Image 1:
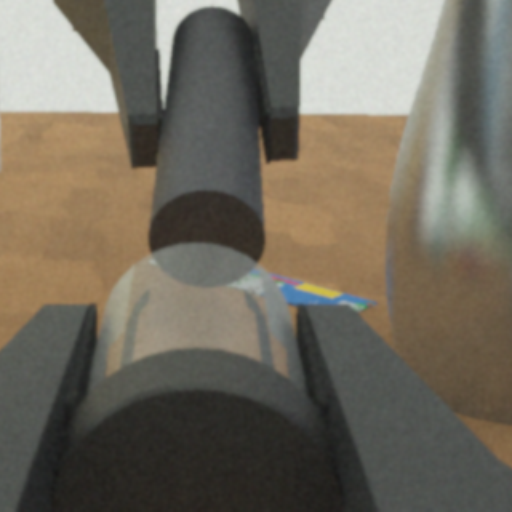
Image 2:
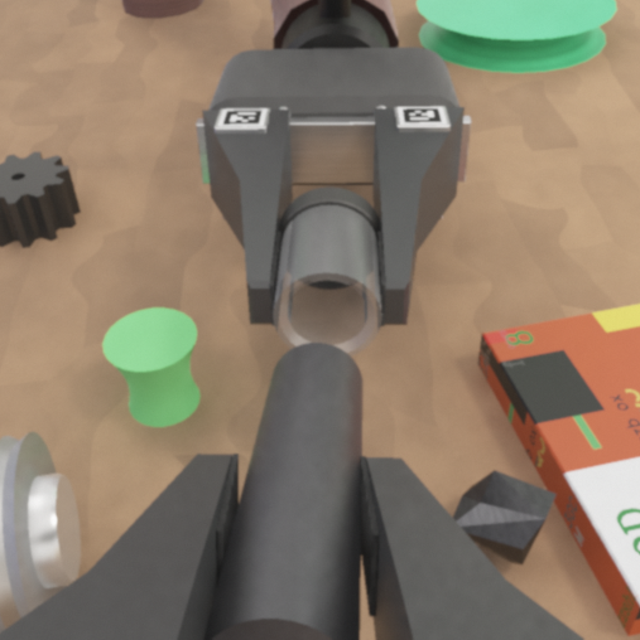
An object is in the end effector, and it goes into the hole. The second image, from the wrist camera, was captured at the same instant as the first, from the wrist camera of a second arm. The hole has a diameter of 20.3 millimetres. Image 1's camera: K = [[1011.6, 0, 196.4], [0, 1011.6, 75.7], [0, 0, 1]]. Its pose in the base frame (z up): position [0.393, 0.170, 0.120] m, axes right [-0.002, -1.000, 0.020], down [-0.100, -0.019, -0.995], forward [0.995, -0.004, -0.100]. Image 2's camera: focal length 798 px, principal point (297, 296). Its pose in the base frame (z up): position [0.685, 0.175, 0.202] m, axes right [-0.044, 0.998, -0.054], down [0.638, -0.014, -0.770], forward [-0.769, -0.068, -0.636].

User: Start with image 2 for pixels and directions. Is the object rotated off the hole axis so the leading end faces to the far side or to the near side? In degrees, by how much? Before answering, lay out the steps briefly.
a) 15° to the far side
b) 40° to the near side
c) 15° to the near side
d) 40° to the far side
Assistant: If it were straight, the object would be seen about 41° from end-on
It's seen about 26° from end-on
Its rear end leans 41 - 26 = 15° to the near side, so its leading end points to the far side
So: a
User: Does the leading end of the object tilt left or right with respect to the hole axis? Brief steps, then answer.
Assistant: Leading end at (317, 384)
50 mm back along its center line: (298, 521)
If it were straight, that would be at (308, 579)
The difference has a component of 11.5 px left
At about 6.09 px/mm, that's 11.5 / 6.09 = 1.9 mm
Its rear end leans asin(1.9 / 50) = 2° that way, so its leading end points right
So: right
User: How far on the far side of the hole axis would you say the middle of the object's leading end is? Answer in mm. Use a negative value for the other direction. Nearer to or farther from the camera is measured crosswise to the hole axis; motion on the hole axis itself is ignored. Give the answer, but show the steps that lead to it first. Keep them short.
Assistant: Image 2: leading end at (317, 384), hole at (327, 318)
Image 1: leading end at (206, 240), hole at (196, 333)
Let g be the gap along the axis, d the offset away from image 2's camera, and s the offset to the right in image 2
s ≈ -1.8 mm
In image 2 it looks 14.6 mm out along the axis: 0.59 g + 0.81 d + 0.01 s = 14.6
In image 1 it looks 15.5 mm out along the axis: 0.43 g - 0.9 d - 0.04 s = 15.5
Solving: g = 29.2 mm, d = -3.2 mm
So: -3.2
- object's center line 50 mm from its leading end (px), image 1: (210, 106)
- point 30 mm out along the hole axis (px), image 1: (196, 257)
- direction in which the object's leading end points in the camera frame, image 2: [0.08, -0.34, 0.94]
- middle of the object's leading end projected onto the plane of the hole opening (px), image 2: (320, 307)
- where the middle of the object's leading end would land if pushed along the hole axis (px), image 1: (208, 312)
